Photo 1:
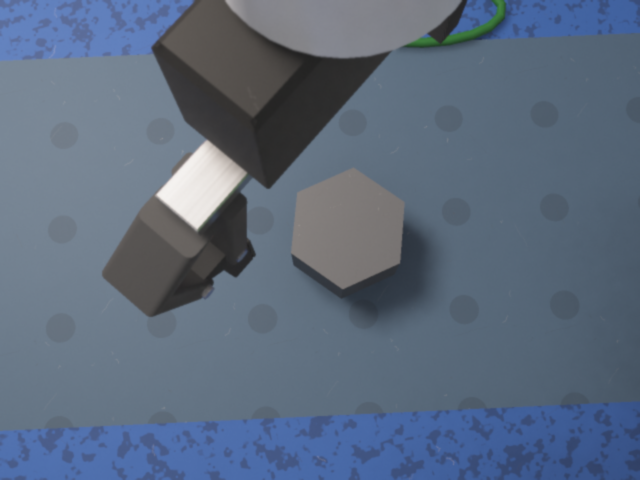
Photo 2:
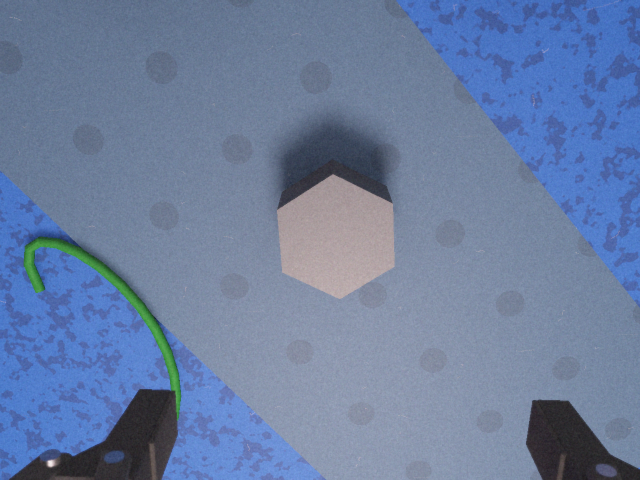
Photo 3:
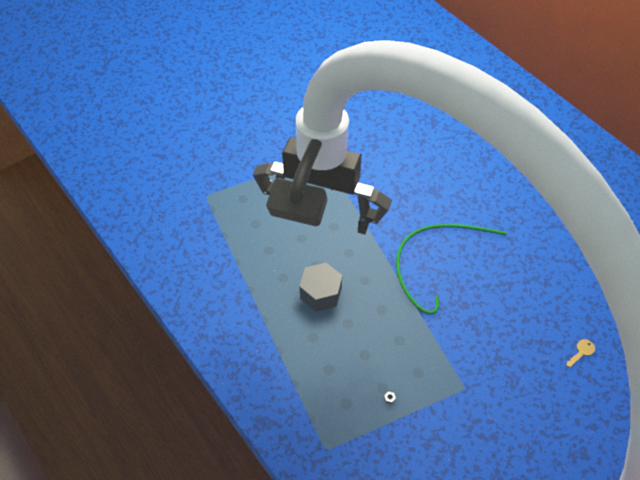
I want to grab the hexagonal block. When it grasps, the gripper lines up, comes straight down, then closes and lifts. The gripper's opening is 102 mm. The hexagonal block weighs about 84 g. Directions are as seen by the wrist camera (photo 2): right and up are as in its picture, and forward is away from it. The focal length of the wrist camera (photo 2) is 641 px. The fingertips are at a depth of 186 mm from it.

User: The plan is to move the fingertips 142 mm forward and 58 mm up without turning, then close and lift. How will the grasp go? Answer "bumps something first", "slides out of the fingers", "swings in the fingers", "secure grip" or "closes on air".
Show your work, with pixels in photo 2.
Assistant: Open fingertips: (239, 224) and (438, 230)
Their height above the table: 18 mm
Way in: clear.
The fingers overlap it by 17 mm from their tips.
Width at the pads: 56 mm
Once gripped, the pads press on it about 5° from head-on.
Weight: about 84 g
Center of mass: (336, 227), 1 mm horizontally from the middle of where it's gripped
The pads can hold that.
Answer: secure grip

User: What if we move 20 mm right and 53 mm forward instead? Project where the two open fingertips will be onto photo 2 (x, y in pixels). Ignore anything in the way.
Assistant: (261, 374) and (535, 381)

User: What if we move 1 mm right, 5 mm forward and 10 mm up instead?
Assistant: (184, 375) and (527, 384)
